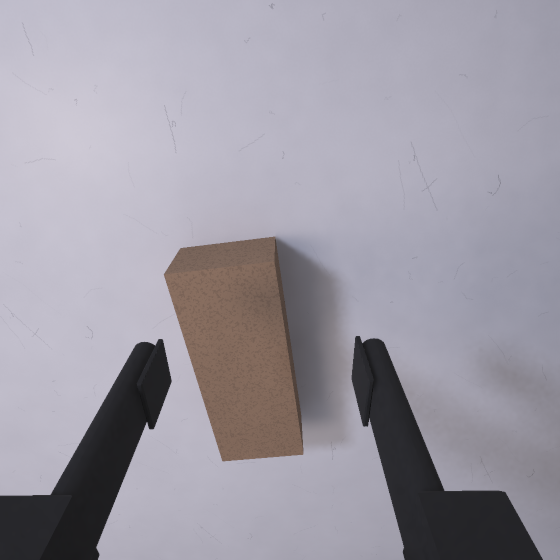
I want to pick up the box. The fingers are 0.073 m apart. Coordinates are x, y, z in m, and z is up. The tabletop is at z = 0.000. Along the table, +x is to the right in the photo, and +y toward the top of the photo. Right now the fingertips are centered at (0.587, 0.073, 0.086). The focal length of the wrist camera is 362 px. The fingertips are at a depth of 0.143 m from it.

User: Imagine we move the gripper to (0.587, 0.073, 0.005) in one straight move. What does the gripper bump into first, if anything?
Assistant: The box

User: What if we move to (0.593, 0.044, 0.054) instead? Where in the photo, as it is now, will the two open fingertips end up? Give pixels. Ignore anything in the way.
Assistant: (205, 363) and (348, 361)

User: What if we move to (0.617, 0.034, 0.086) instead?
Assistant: (246, 429) and (411, 427)
